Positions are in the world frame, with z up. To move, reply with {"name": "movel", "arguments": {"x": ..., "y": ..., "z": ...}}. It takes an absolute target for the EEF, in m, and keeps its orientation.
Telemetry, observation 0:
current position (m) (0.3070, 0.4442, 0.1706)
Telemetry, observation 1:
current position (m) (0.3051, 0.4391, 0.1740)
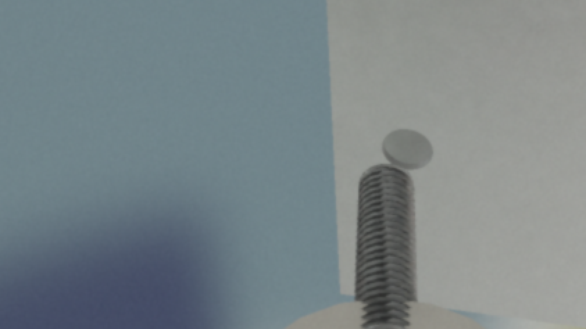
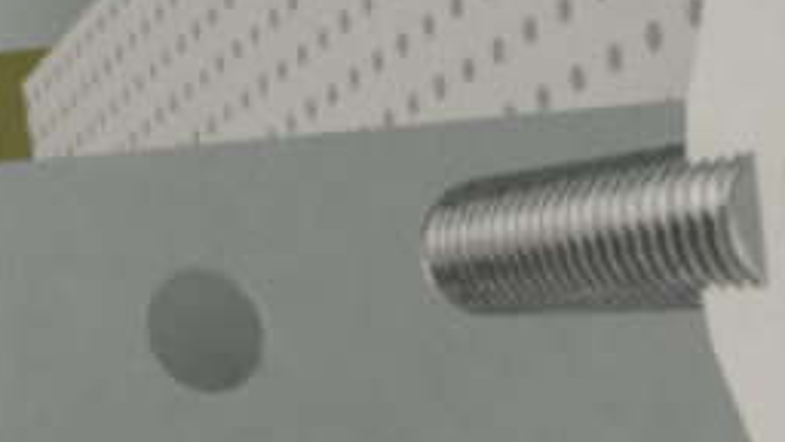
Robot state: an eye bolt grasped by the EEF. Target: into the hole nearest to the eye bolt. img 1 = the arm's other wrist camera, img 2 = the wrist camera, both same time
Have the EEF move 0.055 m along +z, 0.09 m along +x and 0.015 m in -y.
{"name": "movel", "arguments": {"x": 0.3951, "y": 0.4241, "z": 0.2290}}
